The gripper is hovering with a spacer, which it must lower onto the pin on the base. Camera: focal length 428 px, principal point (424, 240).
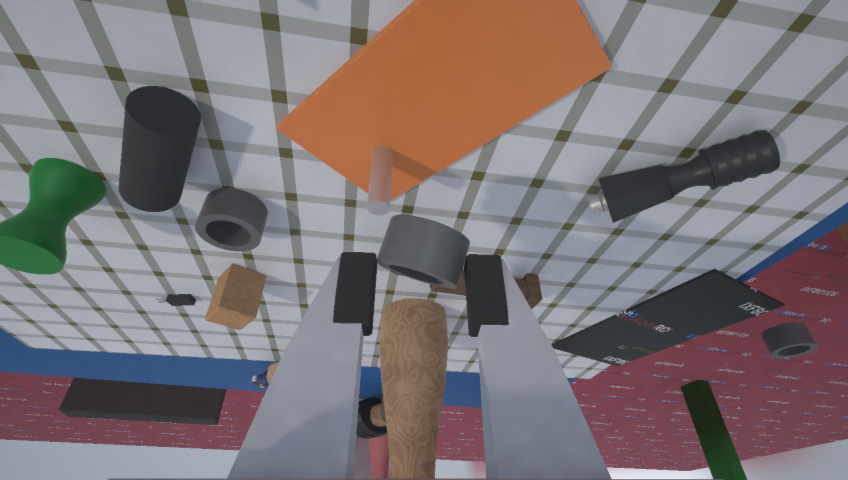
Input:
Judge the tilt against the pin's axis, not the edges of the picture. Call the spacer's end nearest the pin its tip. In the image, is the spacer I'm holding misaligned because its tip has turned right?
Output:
Yes
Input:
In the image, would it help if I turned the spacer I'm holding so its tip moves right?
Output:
No
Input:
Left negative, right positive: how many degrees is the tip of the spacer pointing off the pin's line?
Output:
16.3°
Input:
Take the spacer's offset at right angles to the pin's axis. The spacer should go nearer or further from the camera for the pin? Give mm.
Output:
Further, 3.2 mm.
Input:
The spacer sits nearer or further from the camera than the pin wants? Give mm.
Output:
Nearer, 3.2 mm.
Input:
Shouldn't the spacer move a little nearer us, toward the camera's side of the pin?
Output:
No
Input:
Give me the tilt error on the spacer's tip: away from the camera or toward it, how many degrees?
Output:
Toward the camera, 24.5°
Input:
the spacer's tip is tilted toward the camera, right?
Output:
yes
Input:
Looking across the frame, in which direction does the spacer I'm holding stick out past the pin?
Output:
To the right.
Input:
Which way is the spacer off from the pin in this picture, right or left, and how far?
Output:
Right, 15.2 mm
